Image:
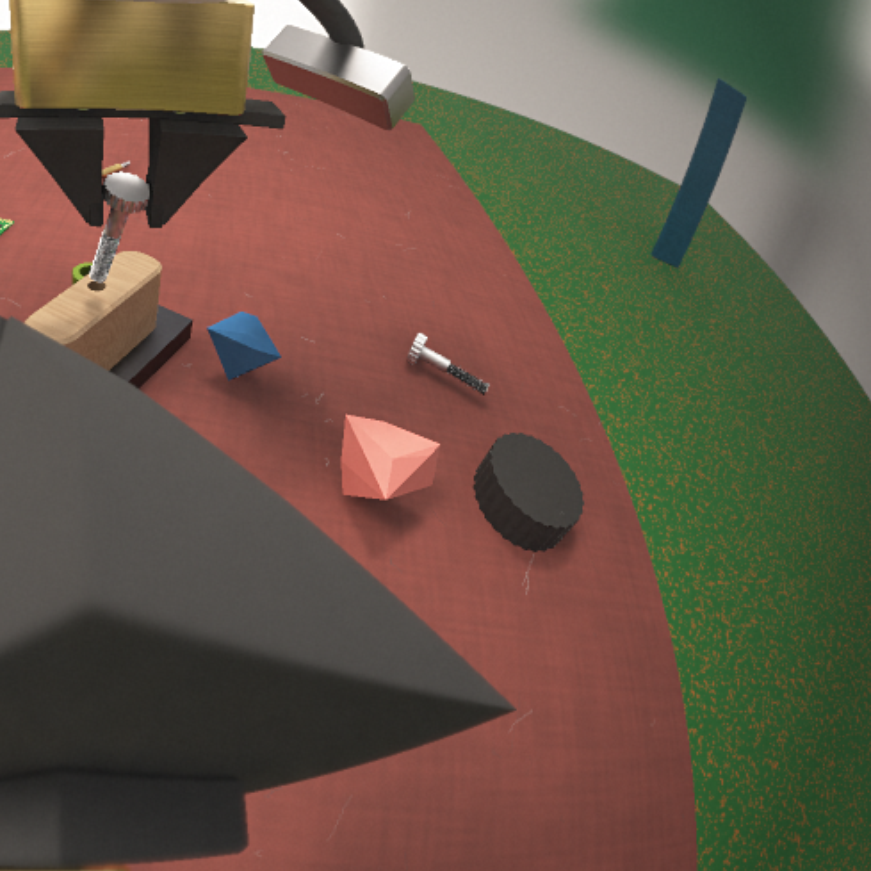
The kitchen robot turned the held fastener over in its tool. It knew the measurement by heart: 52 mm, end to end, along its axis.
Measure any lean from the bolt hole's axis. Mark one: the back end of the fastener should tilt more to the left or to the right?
left
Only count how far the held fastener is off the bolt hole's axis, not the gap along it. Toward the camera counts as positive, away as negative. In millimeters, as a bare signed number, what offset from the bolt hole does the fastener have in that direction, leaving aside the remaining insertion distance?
9.6
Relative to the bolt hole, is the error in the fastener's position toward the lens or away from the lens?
Toward the lens
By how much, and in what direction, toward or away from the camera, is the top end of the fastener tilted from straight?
12.2° toward the camera
